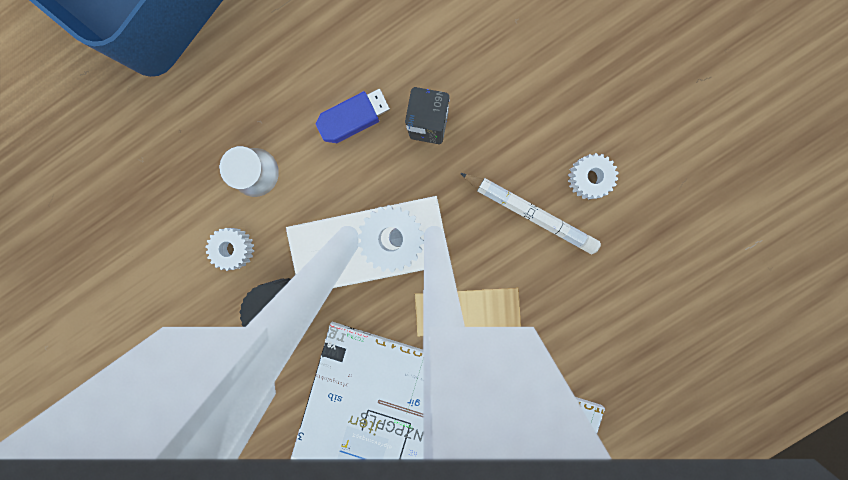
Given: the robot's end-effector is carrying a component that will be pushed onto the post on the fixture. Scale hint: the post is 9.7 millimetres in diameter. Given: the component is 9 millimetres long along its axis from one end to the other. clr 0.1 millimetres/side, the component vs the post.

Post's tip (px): (398, 237)
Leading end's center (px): (392, 238)
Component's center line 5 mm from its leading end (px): (391, 238)
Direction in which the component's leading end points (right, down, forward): [0.00, -0.05, 1.00]
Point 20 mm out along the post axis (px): (393, 238)
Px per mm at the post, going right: 2.0

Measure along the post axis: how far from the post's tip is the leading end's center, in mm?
Can't tell exactly when looking along the axis: probably 10 to 29 mm. A look from the side would help.
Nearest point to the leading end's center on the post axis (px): (392, 238)
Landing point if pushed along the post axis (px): (398, 237)
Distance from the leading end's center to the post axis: 0 mm
